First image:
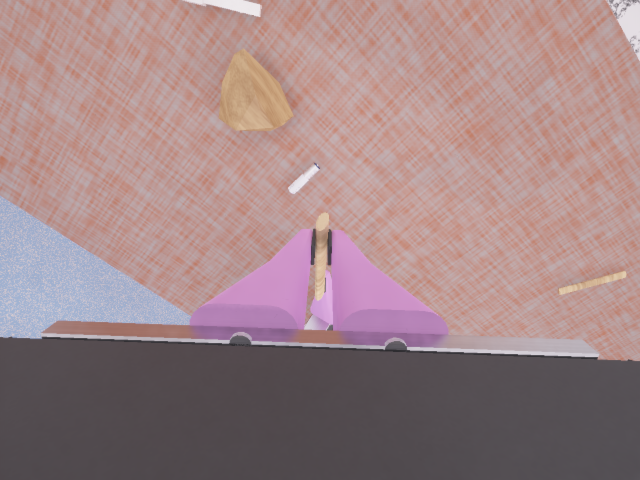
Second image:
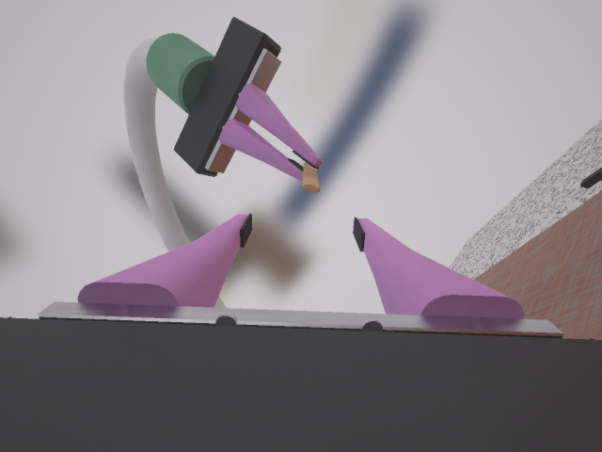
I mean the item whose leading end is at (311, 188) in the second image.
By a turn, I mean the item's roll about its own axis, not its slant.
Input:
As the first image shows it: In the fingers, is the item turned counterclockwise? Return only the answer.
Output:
no

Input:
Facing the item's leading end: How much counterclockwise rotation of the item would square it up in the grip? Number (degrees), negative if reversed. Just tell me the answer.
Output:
-16

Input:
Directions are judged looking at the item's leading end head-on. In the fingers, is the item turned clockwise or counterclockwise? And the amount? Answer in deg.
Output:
counterclockwise, 16 degrees

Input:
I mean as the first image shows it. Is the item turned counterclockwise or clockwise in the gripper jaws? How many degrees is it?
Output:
clockwise, 16 degrees
